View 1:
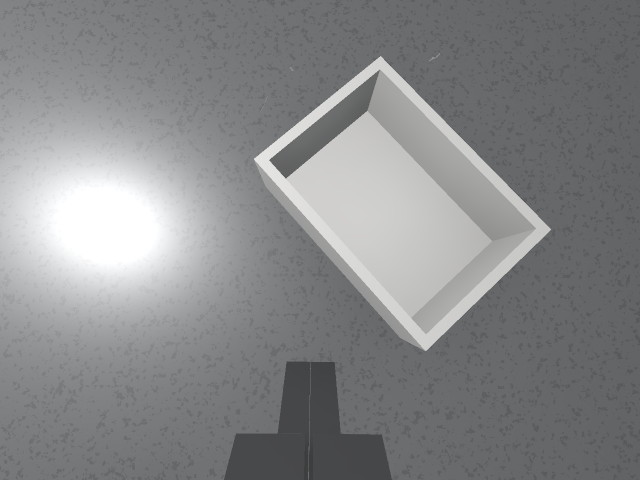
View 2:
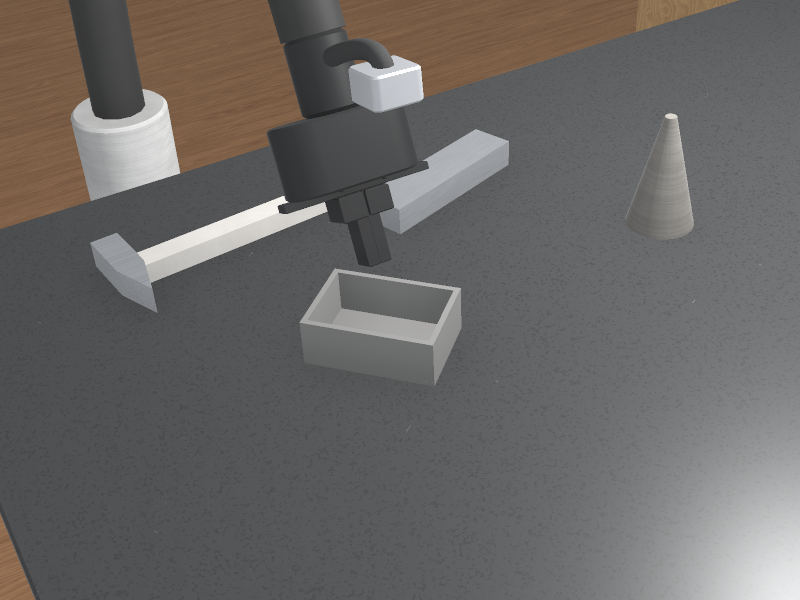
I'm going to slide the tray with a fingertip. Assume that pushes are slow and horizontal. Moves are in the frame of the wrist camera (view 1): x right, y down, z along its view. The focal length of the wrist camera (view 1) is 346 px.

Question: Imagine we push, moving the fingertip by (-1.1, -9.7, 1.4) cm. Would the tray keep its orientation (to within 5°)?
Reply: No.

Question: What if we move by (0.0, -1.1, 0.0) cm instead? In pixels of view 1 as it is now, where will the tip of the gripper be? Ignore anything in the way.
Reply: (310, 355)
